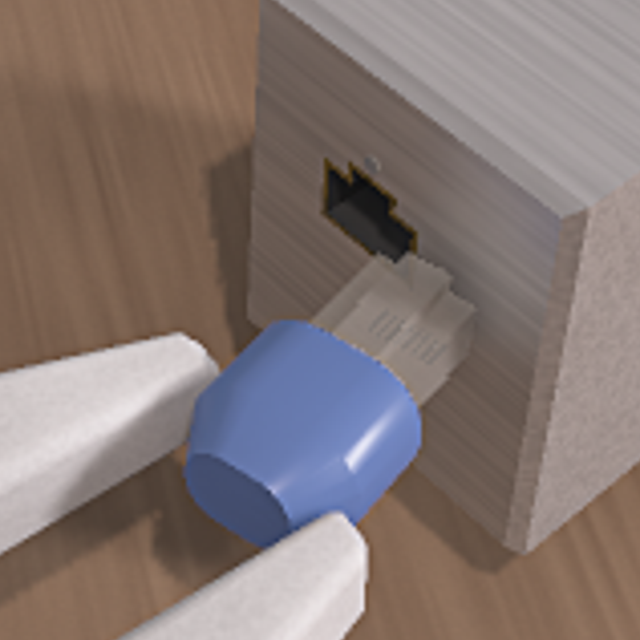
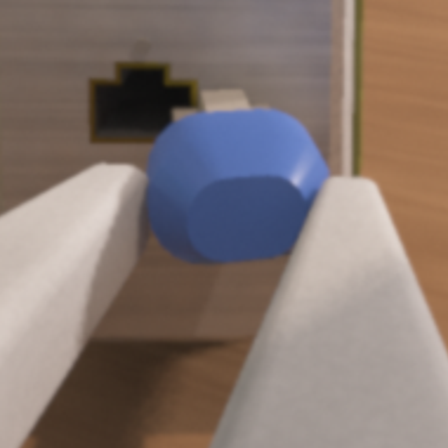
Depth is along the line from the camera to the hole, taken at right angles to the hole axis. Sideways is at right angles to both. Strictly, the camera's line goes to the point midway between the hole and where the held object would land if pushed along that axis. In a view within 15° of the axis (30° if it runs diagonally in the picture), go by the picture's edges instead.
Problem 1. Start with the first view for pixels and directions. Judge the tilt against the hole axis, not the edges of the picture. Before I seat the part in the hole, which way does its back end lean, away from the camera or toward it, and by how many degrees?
Toward the camera, by 11.3 degrees.
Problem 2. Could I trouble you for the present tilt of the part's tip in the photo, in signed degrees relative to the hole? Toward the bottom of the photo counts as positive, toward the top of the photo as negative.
-8.3°
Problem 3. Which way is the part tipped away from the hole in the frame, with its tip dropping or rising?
rising
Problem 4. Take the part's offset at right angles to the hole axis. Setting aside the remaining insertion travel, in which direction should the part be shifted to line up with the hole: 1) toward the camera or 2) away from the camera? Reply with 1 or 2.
2
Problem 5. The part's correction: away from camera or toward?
Away from the camera.
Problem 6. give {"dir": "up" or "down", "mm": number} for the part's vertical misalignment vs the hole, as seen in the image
{"dir": "down", "mm": 9.6}
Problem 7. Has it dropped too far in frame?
Yes
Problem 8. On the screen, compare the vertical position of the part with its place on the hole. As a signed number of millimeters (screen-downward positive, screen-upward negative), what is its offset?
+9.6 mm
